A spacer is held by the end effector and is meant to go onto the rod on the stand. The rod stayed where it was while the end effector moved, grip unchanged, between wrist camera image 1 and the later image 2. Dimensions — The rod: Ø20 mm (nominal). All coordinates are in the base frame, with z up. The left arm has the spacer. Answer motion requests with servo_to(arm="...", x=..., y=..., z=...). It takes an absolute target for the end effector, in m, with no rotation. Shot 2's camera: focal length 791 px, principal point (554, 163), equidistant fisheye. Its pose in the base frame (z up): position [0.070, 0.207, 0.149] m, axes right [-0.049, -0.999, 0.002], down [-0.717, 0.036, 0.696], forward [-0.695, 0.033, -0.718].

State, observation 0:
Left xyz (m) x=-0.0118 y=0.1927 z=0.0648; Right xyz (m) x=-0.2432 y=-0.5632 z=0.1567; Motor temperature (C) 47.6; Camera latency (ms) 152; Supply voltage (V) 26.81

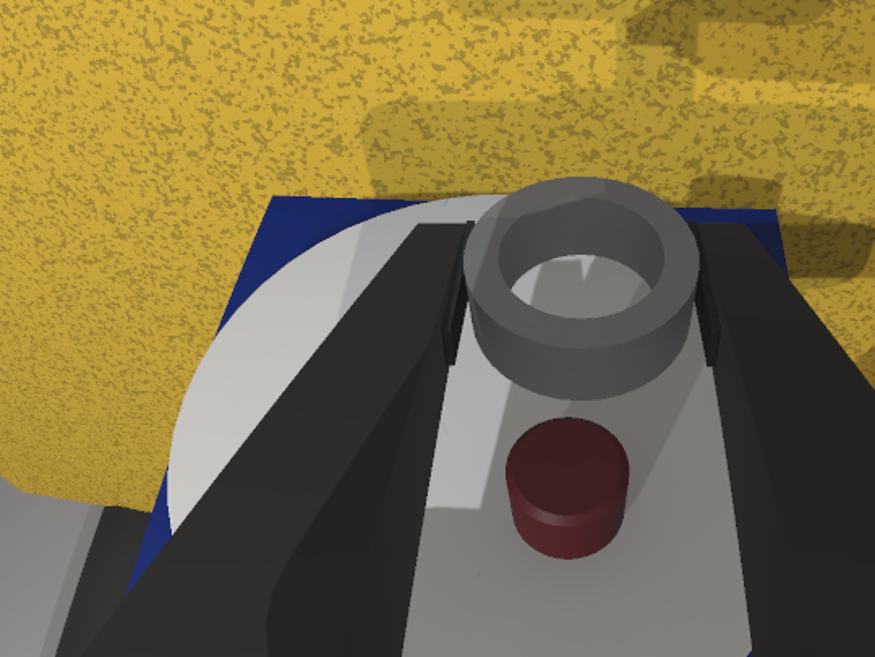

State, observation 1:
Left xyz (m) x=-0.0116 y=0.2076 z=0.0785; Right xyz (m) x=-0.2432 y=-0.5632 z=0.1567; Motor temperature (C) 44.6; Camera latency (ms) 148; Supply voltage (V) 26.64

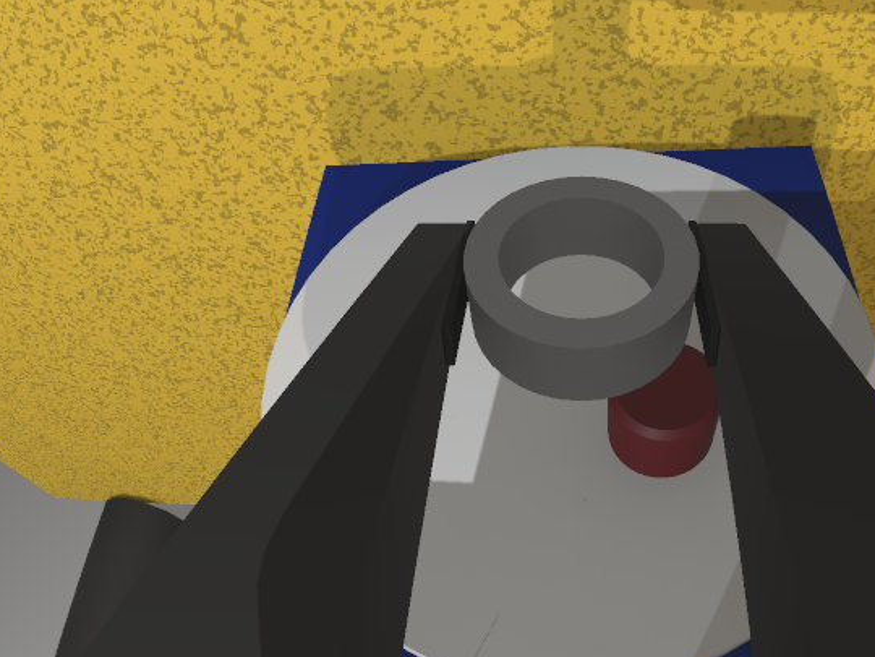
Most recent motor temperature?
44.6 C

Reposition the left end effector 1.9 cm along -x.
servo_to(arm="left", x=-0.0306, y=0.2076, z=0.0785)
